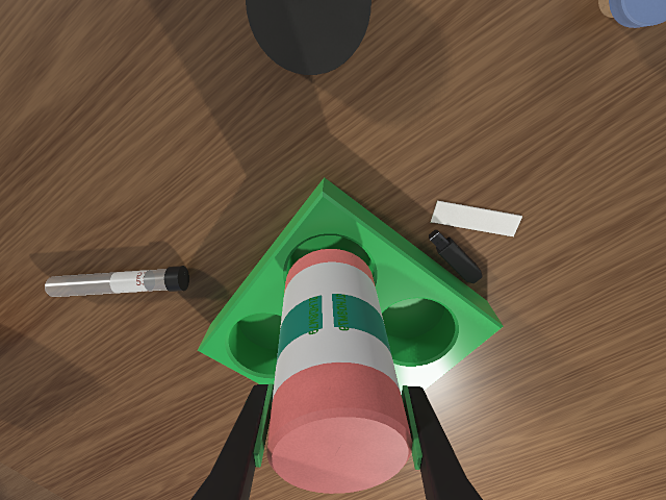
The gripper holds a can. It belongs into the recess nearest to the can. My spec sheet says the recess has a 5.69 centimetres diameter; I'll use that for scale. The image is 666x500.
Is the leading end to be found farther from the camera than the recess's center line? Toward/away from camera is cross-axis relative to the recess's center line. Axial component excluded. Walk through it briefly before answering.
Leading end at x=329, y=284, recess at x=330, y=276
Gap along the axis ≈ 12.3 mm
Pushed straight in, it lands at x=330, y=274
Its miss has a component of 2.4 px closer to the camera
Scale that way ≈ 1.34 px/mm
Offset = 2.4 / 1.34 = 1.8 mm
=> No

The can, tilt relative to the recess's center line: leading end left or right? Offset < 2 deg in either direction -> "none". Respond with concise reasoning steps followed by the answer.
Leading end at x=329, y=284
50 mm back along its center line: x=333, y=345
If it were straight, that would be at x=327, y=338
The difference has a component of 6.4 px right
At about 2.04 px/mm, that's 6.4 / 2.04 = 3.1 mm
Its rear end leans asin(3.1 / 50) = 4° that way, so its leading end points left
=> Left

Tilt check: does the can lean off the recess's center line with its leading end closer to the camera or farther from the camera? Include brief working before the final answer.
If it were straight, the can would be seen about 32° from end-on
It's seen about 37° from end-on
Its rear end leans 37 - 32 = 5° farther from the camera, so its leading end points closer to the camera
=> Closer
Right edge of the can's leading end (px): x=369, y=284
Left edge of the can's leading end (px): x=289, y=284
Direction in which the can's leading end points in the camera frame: [-0.04, -0.52, 0.85]
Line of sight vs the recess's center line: 31 deg
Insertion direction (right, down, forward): [0.02, -0.44, 0.90]
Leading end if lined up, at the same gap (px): x=329, y=287
